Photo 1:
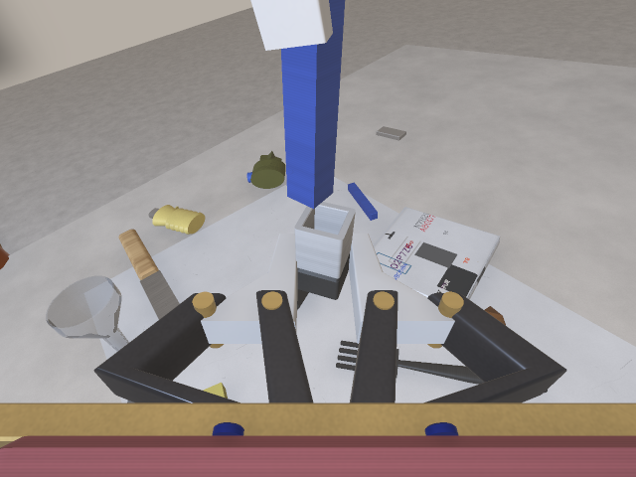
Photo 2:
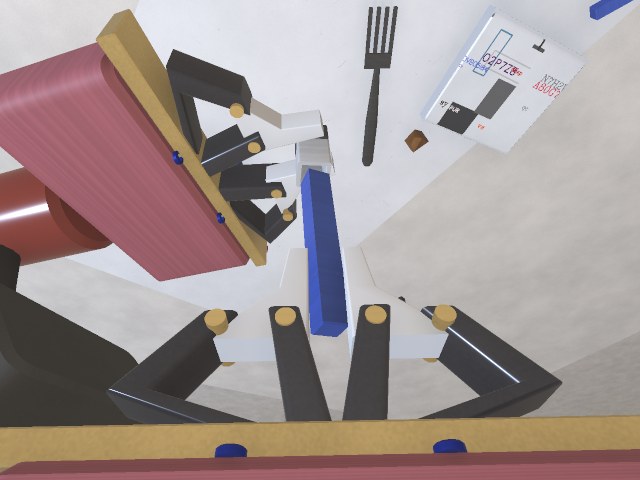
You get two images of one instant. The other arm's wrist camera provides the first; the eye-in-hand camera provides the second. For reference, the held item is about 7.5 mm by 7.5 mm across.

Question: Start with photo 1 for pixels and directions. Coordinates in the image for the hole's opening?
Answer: (325, 218)
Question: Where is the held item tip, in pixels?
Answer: (310, 196)
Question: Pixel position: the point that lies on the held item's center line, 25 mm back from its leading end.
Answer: (311, 85)
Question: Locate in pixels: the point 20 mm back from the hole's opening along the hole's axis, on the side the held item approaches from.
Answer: (329, 143)
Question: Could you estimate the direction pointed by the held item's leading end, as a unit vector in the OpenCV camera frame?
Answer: [-0.01, 0.74, 0.67]
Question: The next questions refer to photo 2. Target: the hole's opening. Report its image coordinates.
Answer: (313, 175)
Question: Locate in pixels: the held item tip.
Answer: (314, 178)
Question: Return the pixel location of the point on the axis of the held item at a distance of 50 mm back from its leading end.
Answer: (328, 311)
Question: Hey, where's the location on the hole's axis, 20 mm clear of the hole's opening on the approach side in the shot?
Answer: (316, 216)
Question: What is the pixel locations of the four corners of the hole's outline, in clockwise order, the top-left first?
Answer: (302, 165), (326, 166), (323, 184), (300, 183)
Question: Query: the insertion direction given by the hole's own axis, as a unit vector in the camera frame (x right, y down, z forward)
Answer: [-0.05, -0.78, 0.62]
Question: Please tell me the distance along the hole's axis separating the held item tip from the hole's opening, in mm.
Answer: 5.8 mm
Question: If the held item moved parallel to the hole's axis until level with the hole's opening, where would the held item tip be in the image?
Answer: (313, 166)
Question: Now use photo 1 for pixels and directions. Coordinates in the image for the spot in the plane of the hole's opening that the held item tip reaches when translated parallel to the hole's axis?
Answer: (310, 215)
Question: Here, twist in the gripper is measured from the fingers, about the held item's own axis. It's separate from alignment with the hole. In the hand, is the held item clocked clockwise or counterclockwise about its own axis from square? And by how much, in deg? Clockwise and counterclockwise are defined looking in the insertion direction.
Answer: clockwise, 23 degrees
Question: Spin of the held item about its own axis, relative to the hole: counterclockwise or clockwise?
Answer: clockwise
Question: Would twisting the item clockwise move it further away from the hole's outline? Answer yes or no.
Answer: Yes
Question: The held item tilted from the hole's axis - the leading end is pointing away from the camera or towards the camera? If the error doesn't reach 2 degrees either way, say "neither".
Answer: neither
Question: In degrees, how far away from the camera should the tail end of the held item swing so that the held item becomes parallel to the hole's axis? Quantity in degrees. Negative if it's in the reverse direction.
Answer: -1
